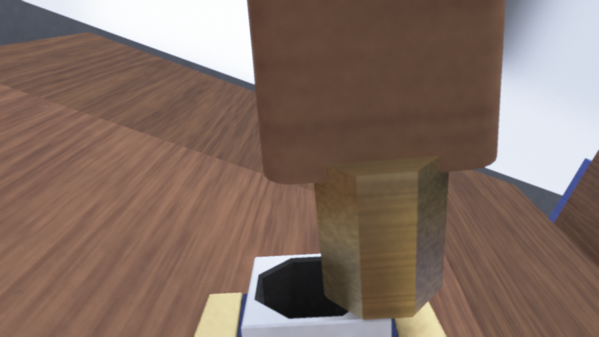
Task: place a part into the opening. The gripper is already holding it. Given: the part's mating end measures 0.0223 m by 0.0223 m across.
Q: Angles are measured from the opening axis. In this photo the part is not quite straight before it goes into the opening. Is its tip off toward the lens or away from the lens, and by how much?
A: Away from the lens, 11.5°
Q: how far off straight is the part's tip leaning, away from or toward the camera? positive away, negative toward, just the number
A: +11.5°
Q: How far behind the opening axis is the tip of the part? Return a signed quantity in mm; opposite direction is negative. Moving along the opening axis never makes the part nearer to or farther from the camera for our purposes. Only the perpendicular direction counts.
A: -3
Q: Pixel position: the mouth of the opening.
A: [313, 283]
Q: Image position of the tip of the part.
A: [379, 278]
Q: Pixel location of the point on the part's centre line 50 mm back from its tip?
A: [373, 22]
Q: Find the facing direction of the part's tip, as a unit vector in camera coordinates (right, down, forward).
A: [0.10, 0.88, 0.47]
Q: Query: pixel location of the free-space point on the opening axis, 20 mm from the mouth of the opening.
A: [308, 193]
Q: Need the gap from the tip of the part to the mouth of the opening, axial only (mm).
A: 2 mm
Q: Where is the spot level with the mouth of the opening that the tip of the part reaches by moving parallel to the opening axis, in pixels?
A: [379, 289]
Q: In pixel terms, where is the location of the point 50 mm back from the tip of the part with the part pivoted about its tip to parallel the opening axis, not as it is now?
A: [376, 16]
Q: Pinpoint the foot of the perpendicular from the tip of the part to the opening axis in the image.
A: [313, 273]
